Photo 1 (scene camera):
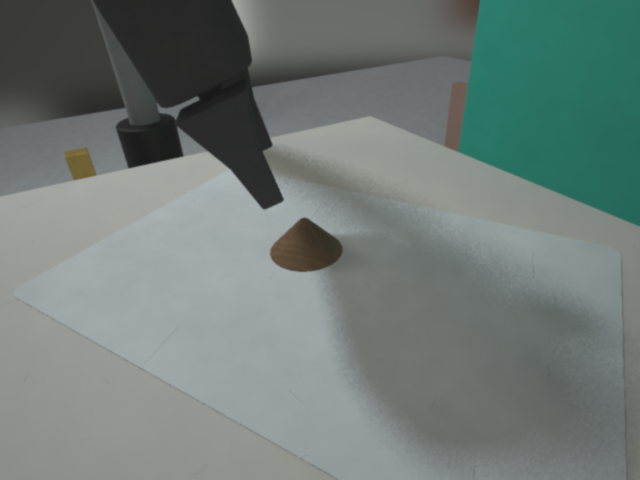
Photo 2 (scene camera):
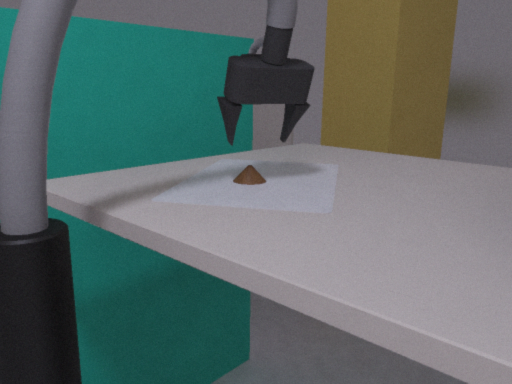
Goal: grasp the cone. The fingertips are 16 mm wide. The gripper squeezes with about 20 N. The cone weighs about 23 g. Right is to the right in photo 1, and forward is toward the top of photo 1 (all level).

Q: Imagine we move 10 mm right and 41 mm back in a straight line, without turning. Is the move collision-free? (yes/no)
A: yes
